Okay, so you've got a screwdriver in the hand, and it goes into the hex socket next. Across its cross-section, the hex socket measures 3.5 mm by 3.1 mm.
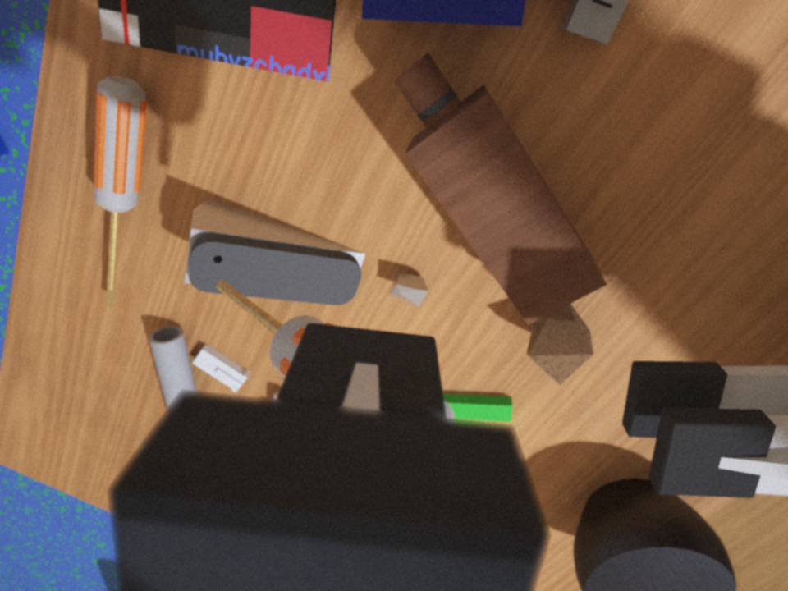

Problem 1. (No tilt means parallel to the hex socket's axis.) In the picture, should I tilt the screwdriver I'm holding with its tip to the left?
No
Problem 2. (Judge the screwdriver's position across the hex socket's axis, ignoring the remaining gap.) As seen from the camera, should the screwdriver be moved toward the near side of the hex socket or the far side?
far
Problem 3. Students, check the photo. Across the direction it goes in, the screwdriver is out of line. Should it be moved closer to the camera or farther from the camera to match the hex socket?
Farther
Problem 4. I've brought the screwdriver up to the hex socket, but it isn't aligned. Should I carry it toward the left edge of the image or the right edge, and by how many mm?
The left edge, 1 mm
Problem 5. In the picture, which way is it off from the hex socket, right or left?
right
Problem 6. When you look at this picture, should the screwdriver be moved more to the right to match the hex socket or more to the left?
left
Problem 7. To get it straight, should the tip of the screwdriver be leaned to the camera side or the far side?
Lean it 17° to the camera side.
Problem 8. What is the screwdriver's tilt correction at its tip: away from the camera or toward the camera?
The tip needs 17° toward the camera.
